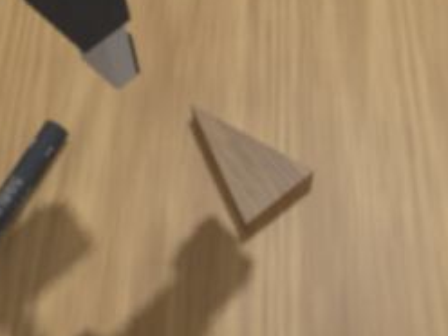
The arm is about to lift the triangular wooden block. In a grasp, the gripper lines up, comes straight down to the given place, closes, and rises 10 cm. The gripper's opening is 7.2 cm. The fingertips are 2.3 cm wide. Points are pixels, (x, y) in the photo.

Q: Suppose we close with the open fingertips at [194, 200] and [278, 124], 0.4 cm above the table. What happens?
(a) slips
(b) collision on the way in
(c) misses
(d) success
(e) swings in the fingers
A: d
